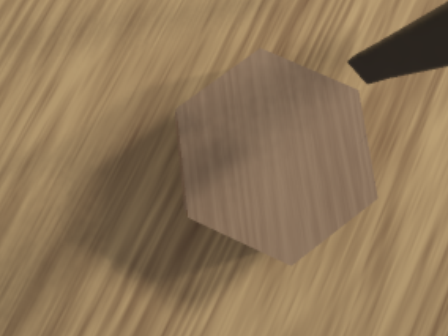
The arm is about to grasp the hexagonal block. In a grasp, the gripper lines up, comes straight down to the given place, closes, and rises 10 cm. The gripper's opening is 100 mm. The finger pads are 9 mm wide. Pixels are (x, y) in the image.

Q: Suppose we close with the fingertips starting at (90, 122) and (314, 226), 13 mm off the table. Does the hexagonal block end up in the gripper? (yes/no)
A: no
